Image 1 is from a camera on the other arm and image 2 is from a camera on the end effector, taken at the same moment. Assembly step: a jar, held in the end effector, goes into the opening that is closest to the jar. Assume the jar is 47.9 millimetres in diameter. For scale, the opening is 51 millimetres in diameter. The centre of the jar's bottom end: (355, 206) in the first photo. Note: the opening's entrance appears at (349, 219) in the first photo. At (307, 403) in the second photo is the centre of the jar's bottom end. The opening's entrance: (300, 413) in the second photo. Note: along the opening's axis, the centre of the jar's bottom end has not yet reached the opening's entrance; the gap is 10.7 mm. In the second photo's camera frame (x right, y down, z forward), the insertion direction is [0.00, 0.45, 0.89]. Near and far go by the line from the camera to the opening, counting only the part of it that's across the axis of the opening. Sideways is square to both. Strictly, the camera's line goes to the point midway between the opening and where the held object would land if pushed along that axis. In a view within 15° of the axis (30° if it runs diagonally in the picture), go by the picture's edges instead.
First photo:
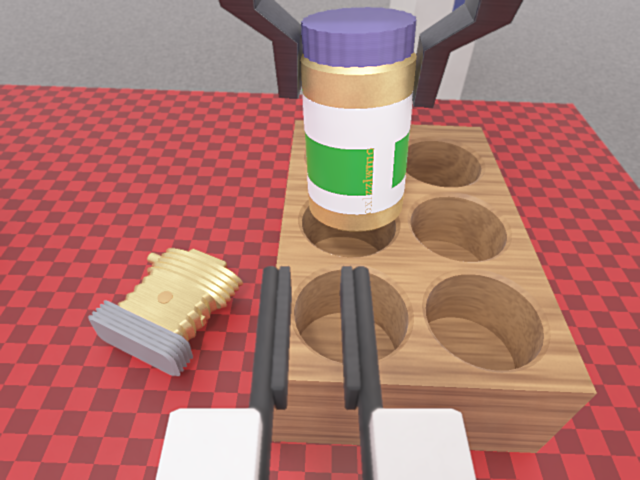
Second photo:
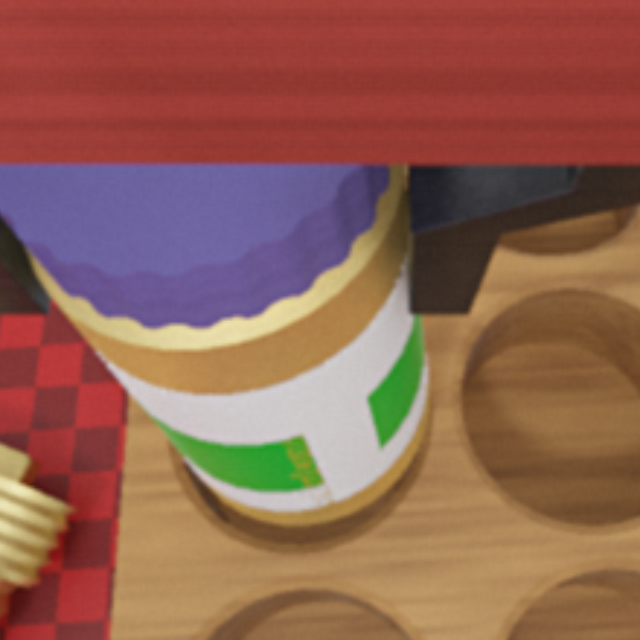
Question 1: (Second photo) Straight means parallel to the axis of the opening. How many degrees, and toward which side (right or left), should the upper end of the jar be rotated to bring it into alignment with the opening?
2° to the right

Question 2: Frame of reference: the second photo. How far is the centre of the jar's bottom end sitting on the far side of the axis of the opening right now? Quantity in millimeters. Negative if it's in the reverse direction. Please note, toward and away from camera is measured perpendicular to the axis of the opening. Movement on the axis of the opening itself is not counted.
-1.6

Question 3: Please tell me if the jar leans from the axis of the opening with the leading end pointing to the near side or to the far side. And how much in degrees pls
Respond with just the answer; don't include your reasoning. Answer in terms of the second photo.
8 degrees to the near side

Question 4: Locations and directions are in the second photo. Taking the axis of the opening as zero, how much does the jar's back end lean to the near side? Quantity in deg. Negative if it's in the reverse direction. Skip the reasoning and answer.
-8

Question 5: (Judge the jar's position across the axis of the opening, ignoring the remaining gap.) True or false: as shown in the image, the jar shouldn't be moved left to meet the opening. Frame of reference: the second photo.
False
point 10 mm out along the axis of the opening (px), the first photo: (350, 205)
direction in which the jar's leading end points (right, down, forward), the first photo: [0.04, 0.79, 0.61]
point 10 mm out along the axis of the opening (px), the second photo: (295, 400)
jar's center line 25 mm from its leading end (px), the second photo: (285, 348)
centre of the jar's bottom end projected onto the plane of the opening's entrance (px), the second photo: (312, 417)
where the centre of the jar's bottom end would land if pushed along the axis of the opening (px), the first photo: (353, 221)

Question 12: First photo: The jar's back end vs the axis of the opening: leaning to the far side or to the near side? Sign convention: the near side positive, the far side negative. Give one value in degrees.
-6
